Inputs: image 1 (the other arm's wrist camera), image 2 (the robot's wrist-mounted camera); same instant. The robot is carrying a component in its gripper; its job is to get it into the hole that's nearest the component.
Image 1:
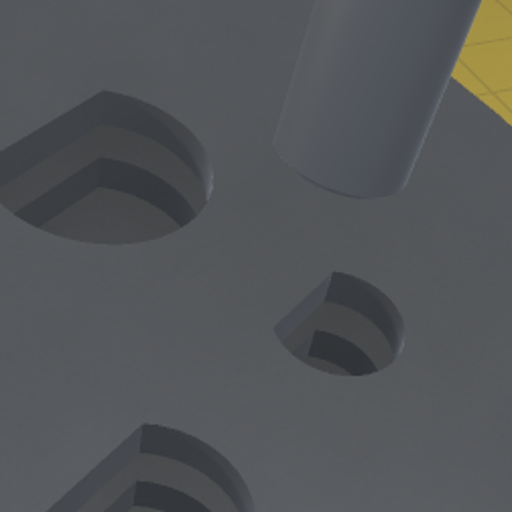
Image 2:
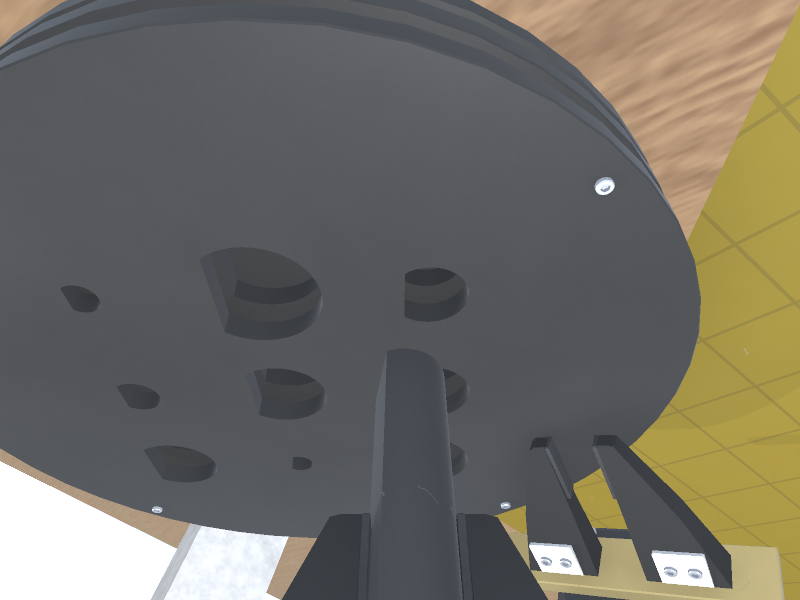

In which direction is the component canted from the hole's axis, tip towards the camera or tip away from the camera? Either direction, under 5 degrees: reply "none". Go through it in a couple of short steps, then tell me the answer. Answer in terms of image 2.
If it were straight, the component would be seen about 55° from end-on
It's seen about 43° from end-on
Its tail end leans 55 - 43 = 12° towards the camera, so its tip points away from the camera
Final answer: Away

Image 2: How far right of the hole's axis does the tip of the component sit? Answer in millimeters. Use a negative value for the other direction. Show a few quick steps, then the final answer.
Tip at [403, 376], hole at [429, 295]
Gap along the axis ≈ 26.2 mm
Pushed straight in, it lands at [402, 296]
Its miss has a component of 26.7 px left
Scale that way ≈ 3.74 px/mm
Offset = 26.7 / 3.74 = 7.1 mm
Final answer: -7.1

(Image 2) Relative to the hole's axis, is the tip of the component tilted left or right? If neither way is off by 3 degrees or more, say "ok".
ok

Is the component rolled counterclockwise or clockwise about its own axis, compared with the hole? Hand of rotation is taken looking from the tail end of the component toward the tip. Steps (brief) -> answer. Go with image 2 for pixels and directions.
Across its tip, its midline runs from [376, 372] to [430, 380]
Matched to the hole, that would run from [376, 376] to [431, 376]
So it's rolled about 11° clockwise
Final answer: Clockwise
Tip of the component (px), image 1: [338, 161]
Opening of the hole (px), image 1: [338, 321]
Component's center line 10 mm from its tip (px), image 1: [362, 92]
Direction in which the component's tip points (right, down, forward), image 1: [-0.34, 0.67, 0.66]
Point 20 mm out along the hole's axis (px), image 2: [432, 355]
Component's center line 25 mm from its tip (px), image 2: [404, 461]
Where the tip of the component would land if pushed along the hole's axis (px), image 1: [300, 296]

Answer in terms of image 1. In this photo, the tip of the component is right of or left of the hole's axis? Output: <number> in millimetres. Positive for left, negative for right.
+6.7
